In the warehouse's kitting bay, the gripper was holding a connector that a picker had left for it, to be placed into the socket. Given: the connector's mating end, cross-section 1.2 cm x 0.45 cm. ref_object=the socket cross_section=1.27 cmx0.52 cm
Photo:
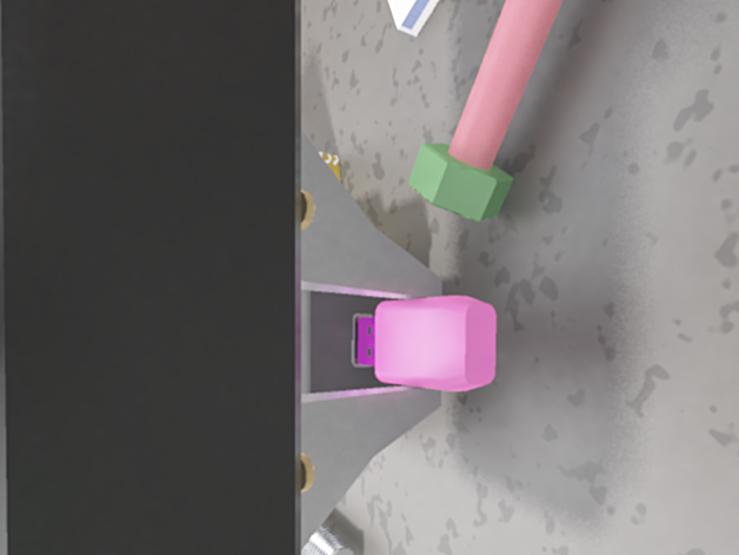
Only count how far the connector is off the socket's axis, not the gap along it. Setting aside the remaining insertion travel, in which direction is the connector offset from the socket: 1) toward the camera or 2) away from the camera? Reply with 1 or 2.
1

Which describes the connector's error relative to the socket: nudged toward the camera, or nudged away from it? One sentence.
It's nudged toward the camera.

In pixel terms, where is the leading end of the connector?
(365, 341)

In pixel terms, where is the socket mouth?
(363, 340)

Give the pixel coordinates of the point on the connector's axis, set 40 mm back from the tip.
(472, 344)

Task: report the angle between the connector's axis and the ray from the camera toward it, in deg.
31.3 degrees

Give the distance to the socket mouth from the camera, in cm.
14.0 cm

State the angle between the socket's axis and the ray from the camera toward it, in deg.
30.3 degrees

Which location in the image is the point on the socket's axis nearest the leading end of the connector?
(370, 340)

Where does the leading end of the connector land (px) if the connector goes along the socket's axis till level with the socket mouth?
(358, 340)
